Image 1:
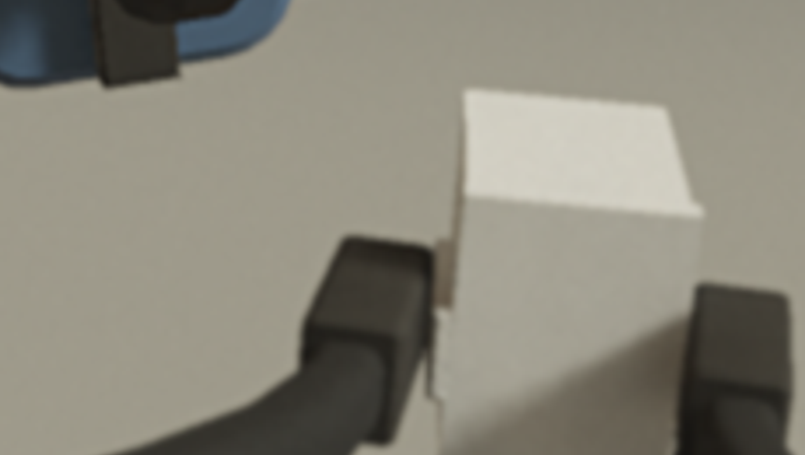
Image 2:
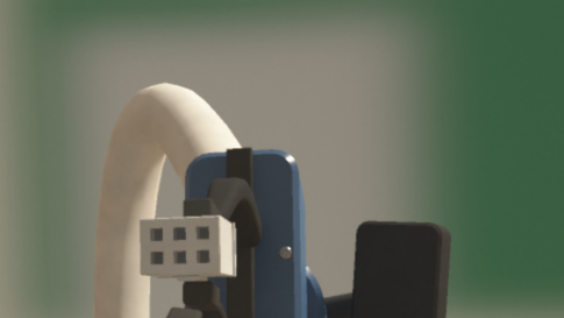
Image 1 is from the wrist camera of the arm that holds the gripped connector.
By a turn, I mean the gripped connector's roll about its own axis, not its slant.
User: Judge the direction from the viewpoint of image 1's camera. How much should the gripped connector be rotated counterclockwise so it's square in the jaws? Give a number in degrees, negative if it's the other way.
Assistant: 0.0
